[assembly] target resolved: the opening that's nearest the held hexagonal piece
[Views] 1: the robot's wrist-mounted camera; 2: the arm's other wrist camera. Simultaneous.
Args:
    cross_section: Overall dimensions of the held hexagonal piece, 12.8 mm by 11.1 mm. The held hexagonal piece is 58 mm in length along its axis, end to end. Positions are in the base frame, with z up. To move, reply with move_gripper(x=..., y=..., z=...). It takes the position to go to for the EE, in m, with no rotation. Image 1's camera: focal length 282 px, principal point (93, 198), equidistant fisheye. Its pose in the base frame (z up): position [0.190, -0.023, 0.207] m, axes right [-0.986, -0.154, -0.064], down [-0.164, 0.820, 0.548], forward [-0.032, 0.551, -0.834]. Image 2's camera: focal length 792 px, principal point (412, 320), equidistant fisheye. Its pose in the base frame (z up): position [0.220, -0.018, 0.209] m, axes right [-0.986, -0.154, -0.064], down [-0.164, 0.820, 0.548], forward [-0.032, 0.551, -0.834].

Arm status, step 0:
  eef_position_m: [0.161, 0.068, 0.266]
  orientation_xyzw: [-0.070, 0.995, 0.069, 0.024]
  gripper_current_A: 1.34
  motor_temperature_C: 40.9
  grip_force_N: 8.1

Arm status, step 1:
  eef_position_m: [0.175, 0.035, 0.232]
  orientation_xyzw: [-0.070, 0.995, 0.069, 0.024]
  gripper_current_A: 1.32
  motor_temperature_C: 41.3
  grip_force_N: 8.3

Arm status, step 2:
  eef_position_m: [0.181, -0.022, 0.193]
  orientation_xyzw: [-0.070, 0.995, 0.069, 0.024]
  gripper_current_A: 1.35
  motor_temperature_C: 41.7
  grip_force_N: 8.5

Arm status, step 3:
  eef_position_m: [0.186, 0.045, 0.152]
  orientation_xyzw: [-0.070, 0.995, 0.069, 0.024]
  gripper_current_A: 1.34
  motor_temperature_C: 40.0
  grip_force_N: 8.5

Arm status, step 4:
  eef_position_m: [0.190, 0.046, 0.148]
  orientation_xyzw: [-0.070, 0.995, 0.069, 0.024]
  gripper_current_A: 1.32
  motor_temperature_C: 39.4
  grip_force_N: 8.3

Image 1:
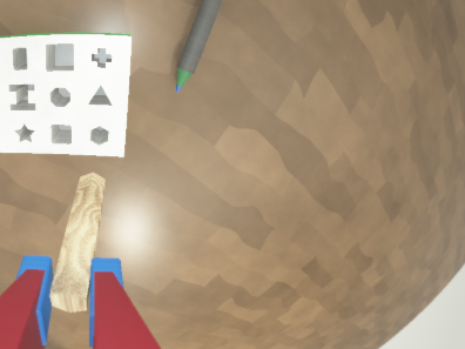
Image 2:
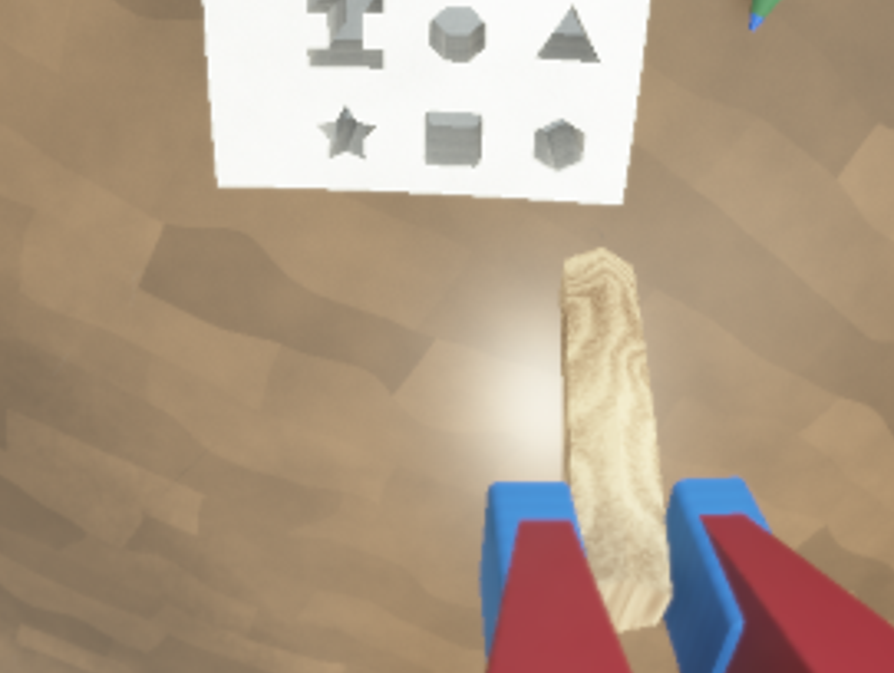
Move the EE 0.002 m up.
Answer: move_gripper(x=0.190, y=0.046, z=0.150)

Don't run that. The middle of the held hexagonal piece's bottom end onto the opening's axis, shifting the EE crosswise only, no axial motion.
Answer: move_gripper(x=0.190, y=0.046, z=0.148)

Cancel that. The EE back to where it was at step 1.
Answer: move_gripper(x=0.175, y=0.035, z=0.232)
